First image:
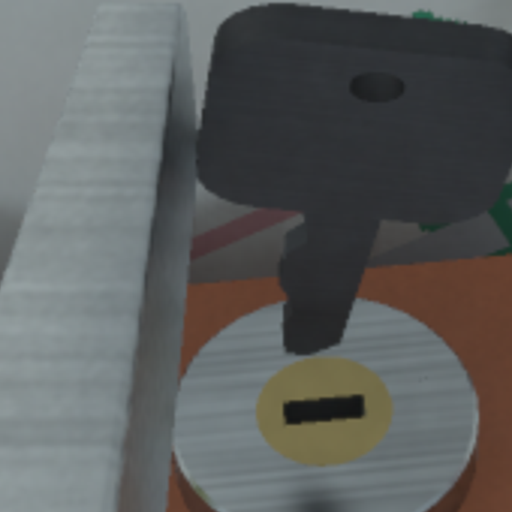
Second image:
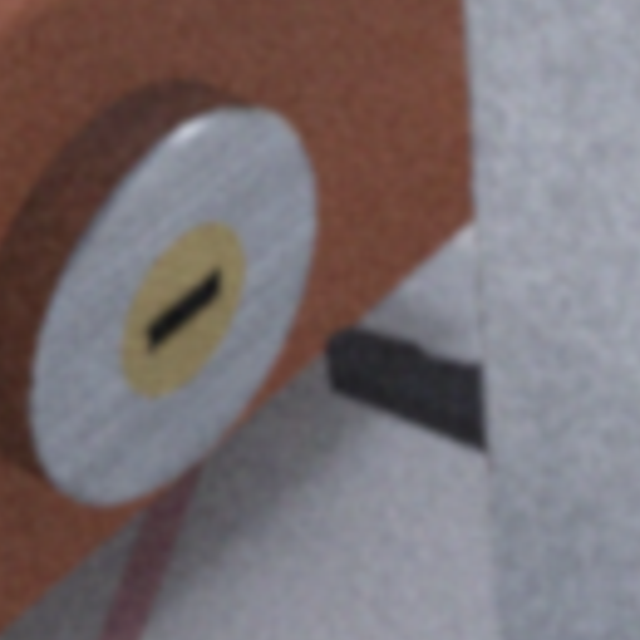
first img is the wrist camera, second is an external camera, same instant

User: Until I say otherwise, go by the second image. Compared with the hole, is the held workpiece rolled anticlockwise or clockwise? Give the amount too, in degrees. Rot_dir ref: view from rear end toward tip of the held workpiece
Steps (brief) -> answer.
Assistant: Across its tip, its midline runs from [336, 330] to [340, 358]
Matched to the hole, that would run from [335, 331] to [342, 357]
So it's rolled about 7° clockwise
Answer: clockwise, 7°
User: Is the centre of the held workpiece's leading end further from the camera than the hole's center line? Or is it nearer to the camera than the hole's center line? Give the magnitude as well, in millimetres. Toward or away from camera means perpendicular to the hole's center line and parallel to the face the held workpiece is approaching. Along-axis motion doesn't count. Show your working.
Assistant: The second image: tip at [338, 344], hole at [183, 310]
The first image: tip at [297, 344], hole at [324, 409]
Let g be the gap along the axis, d the offset away from the second image's camera, and s the offset downward in the second image
s ≈ -2.6 mm
In the second image it looks 10.3 mm out along the axis: 0.86 g + 0.52 d = 10.3
In the first image it looks -2.2 mm across the axis (right is positive): -0.69 d + 0.72 s = -2.2
Solving: g = 11.7 mm, d = 0.5 mm
Answer: further, 0.5 mm
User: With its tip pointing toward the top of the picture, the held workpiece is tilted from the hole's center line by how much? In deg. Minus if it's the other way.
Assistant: -4
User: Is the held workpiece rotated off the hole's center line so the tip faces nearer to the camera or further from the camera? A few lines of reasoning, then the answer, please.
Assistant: If it were straight, the held workpiece would be seen about 61° from end-on
It's seen about 45° from end-on
Its rear end leans 61 - 45 = 16° nearer to the camera, so its tip points further from the camera
Answer: further
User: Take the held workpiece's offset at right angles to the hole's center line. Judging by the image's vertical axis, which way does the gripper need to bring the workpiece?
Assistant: Down
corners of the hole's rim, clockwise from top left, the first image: [282, 402], [363, 394], [366, 417], [284, 425]
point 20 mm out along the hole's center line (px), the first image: [318, 269]
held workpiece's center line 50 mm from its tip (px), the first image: [387, 35]
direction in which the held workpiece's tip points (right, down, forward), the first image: [-0.17, 0.54, 0.83]
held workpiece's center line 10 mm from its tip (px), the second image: [439, 384]
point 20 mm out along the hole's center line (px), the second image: [415, 428]
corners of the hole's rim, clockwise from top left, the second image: [144, 325], [219, 264], [221, 294], [147, 356]
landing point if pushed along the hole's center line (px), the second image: [204, 277]
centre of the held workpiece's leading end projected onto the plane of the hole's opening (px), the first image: [301, 423]
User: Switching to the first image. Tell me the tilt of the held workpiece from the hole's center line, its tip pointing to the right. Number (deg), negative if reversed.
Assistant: -9
